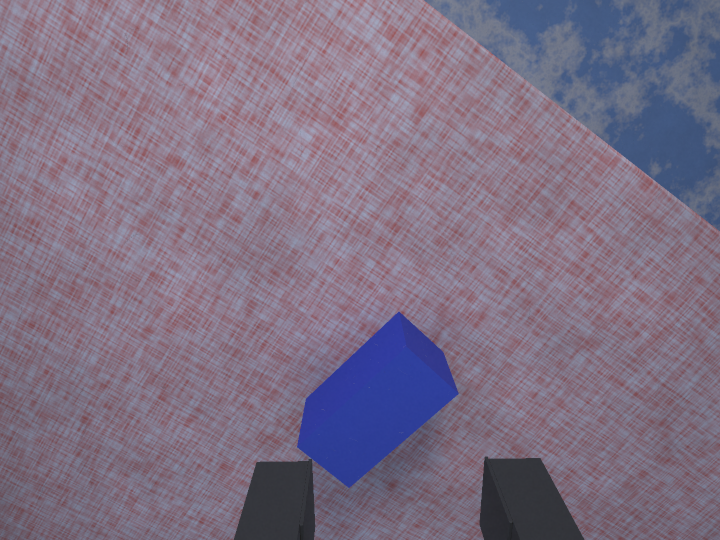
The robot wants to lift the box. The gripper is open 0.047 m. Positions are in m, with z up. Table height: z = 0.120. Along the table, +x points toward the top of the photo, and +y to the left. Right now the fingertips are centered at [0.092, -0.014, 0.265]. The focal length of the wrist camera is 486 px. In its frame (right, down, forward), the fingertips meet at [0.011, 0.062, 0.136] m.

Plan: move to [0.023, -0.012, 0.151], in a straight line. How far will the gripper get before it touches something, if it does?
About 0.117 m

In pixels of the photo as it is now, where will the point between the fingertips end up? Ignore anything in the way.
[375, 442]
